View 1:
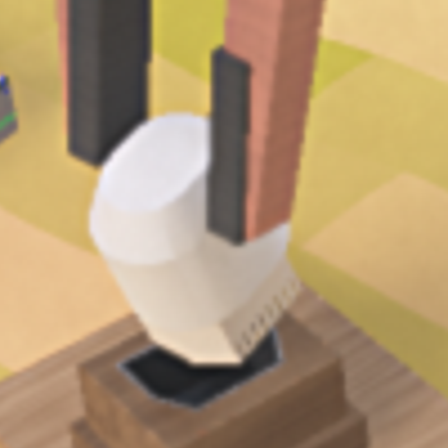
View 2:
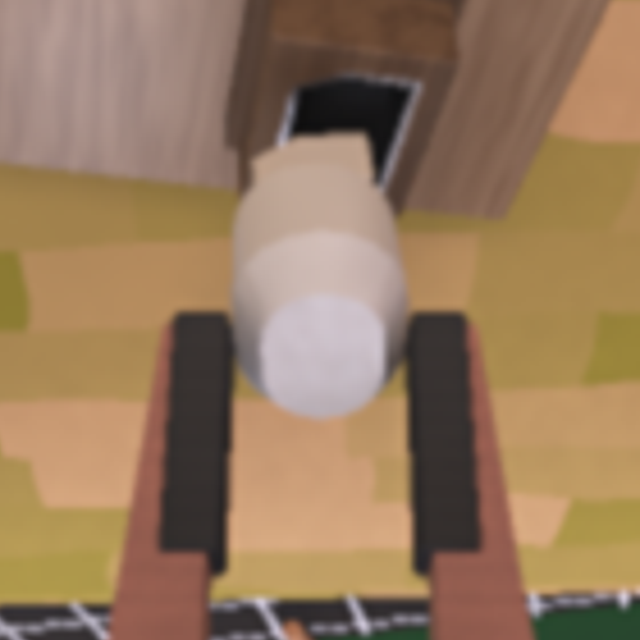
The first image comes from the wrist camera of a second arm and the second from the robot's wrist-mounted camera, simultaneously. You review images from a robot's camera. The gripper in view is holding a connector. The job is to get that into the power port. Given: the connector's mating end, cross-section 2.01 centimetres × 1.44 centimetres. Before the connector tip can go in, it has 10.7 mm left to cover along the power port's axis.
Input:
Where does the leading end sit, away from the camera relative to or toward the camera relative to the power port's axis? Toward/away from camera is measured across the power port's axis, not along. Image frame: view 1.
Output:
toward
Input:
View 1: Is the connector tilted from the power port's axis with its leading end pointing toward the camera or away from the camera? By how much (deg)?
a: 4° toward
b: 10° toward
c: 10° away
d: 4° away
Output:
c
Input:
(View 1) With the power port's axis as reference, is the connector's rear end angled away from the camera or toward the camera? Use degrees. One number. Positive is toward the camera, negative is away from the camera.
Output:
10
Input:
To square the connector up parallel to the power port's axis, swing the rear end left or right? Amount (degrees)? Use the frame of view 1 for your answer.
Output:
right, 13°
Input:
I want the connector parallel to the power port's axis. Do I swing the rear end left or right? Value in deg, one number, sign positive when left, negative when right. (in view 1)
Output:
-13
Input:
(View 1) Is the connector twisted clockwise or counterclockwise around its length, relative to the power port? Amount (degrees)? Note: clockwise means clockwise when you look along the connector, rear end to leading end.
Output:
counterclockwise, 12°
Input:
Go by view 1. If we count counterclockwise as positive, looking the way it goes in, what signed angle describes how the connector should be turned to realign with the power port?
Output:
-12°
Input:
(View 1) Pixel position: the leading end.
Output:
[234, 307]
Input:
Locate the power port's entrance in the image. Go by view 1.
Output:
[208, 358]
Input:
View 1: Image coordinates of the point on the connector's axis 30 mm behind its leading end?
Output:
[164, 175]
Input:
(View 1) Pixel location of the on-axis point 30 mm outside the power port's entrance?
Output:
[186, 194]
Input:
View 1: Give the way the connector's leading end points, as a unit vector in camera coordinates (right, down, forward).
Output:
[0.25, 0.65, 0.72]
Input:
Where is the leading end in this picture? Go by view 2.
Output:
[310, 204]
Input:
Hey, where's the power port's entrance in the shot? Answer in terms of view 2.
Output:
[342, 135]
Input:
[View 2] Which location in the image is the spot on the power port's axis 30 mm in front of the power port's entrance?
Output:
[353, 311]
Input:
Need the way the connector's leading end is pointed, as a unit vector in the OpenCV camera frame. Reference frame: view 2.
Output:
[-0.05, -0.59, 0.81]
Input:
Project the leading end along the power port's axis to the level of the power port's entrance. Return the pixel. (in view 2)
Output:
[307, 147]
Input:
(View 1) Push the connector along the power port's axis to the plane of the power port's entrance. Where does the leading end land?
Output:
[241, 364]
